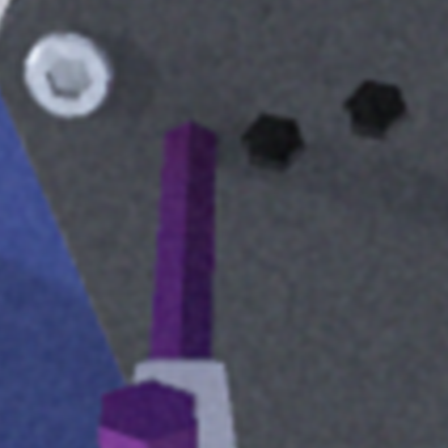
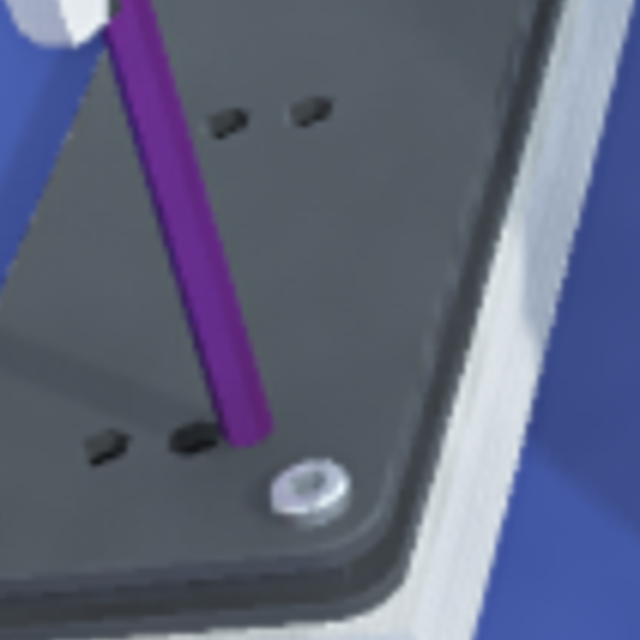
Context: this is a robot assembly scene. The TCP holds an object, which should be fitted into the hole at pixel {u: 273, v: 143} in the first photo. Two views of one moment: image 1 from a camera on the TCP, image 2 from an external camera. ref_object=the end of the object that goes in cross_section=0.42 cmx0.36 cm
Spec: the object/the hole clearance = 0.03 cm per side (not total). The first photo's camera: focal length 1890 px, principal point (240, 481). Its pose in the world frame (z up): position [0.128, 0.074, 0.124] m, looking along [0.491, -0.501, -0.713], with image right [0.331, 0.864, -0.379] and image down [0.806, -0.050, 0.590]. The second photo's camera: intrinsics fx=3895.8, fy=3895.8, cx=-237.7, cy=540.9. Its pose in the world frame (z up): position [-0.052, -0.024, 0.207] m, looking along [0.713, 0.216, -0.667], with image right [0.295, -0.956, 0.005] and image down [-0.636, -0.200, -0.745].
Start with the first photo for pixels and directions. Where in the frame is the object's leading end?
(190, 144)
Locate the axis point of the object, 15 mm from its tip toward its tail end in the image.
(185, 259)
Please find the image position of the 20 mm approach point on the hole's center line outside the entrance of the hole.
(265, 268)
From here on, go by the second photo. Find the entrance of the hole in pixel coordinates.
(194, 438)
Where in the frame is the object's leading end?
(249, 436)
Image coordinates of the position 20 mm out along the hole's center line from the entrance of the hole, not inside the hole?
(117, 225)
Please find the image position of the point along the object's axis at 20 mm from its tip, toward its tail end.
(180, 202)
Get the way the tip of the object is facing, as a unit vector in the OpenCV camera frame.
[0.31, 0.84, 0.46]
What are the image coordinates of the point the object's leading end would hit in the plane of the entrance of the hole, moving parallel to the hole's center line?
(253, 449)
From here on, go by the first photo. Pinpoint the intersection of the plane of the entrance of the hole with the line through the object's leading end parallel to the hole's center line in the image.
(191, 137)
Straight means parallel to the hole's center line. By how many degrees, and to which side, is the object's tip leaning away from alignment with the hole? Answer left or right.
3.0 degrees, left
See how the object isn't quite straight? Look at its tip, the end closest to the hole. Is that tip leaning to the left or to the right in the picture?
Left
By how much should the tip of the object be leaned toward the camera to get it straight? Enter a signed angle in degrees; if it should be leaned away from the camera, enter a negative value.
-6.0°
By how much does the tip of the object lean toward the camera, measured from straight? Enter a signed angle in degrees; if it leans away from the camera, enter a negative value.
6.0°
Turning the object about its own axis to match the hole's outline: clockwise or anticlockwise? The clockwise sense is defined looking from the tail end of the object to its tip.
anticlockwise
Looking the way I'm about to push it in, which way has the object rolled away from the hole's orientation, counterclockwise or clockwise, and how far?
Clockwise, 19.5°.
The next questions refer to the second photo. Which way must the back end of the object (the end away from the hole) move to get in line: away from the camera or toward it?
Toward it
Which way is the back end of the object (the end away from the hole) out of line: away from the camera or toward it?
Away from the camera
